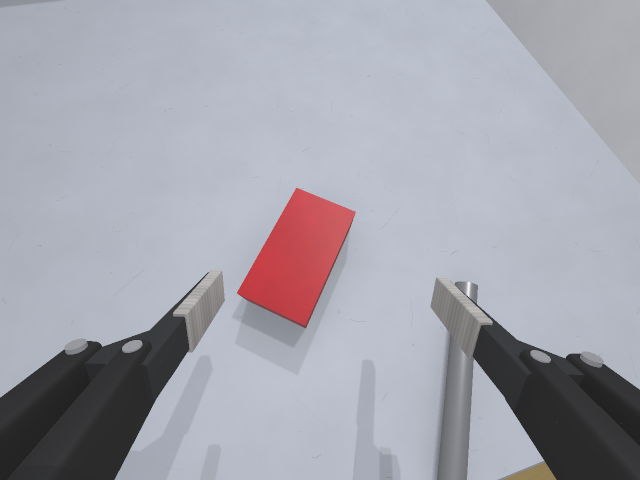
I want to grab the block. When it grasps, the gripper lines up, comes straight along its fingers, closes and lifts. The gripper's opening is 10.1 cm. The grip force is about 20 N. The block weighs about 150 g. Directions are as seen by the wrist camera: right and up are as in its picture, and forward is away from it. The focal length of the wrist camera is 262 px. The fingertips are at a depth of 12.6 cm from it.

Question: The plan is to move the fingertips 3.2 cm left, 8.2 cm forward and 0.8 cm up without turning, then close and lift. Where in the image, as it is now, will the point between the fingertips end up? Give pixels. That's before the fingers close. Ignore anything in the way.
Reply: (285, 260)

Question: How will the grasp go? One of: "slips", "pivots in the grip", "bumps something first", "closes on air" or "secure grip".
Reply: secure grip

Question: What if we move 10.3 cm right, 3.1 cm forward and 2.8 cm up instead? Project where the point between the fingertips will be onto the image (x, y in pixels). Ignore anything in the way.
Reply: (498, 232)

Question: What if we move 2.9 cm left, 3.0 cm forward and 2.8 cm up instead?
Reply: (278, 231)

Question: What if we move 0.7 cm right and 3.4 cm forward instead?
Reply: (339, 278)

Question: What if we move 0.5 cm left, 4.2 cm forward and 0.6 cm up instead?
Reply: (319, 267)

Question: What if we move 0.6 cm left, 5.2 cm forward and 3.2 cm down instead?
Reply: (317, 321)

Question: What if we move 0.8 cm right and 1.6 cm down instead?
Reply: (345, 321)

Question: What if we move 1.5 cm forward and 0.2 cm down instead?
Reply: (328, 287)

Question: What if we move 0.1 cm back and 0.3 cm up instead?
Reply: (329, 282)
